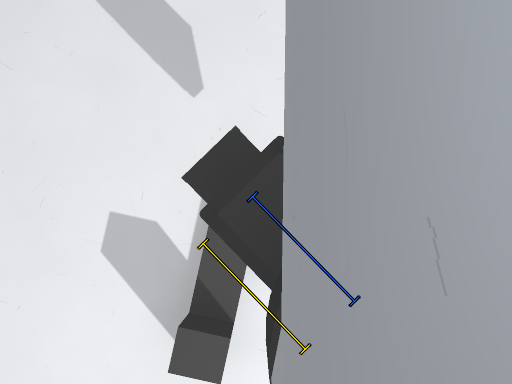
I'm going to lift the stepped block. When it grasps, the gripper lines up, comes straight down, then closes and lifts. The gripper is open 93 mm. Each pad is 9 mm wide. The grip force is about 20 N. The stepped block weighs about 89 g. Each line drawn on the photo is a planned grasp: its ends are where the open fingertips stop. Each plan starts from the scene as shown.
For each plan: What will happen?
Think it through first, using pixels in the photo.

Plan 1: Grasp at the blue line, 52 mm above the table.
Open fingertips: [252, 196] and [354, 301]
Way in: clear.
Between the pads: nothing. They close 42 mm short of it.
Answer: The fingers miss it, and close on air.

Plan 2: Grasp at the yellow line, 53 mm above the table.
Open fingertips: [203, 243] and [305, 349]
Way in: clear.
Between the pads: nothing. They close 22 mm to the side of it.
Answer: The fingers miss it, and close on air.
